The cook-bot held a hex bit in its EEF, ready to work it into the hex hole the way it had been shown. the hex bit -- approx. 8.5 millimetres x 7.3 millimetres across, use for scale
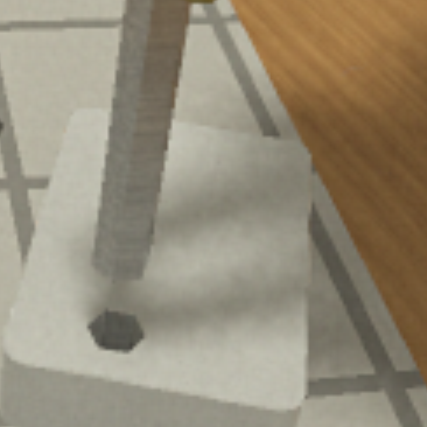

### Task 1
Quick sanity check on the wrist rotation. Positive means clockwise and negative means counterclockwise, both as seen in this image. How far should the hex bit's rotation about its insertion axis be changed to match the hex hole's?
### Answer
23°

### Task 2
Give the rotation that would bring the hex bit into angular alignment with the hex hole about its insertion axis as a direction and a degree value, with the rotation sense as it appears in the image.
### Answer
clockwise 23 deg

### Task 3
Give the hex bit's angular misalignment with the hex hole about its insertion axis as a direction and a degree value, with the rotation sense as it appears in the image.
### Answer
anticlockwise 23 deg
